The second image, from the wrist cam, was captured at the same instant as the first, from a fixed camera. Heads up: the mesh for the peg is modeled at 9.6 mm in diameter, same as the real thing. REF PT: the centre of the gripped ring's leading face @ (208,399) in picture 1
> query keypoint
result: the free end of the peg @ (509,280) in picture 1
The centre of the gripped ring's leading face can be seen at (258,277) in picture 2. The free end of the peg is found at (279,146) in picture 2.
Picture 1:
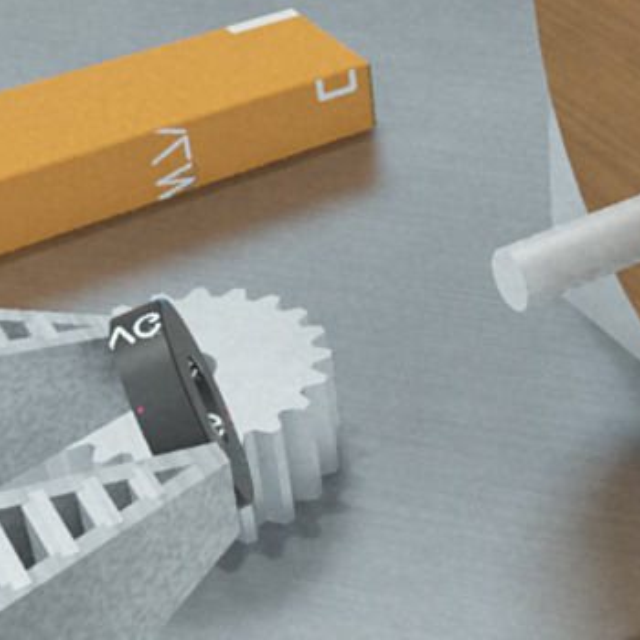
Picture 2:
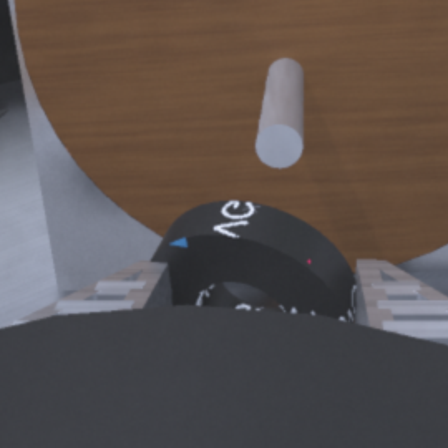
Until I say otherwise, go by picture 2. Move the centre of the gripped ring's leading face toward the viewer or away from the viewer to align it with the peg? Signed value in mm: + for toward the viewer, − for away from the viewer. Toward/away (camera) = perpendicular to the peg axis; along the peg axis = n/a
2

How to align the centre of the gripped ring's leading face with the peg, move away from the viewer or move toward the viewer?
toward

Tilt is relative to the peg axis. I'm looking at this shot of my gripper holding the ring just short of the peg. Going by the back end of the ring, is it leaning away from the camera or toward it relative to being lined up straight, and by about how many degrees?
Away from the camera, 17°

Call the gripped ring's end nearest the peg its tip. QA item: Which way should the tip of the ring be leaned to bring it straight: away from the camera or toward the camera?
The tip should be leaned 17° away from the camera.

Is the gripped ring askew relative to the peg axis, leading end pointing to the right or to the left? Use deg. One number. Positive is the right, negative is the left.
12

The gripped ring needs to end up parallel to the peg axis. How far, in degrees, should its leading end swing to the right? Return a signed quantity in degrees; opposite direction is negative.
-12
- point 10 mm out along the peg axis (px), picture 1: (449,303)
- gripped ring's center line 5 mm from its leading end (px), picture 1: (172,415)
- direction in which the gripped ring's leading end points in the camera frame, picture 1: [0.90, -0.39, 0.19]
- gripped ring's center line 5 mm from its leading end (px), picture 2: (247,304)
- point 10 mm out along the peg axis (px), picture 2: (277,166)
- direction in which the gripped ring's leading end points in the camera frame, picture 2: [0.24, -0.50, 0.83]
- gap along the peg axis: 46 mm
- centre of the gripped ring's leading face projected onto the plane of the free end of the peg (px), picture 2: (272,152)
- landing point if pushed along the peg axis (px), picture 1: (504,282)
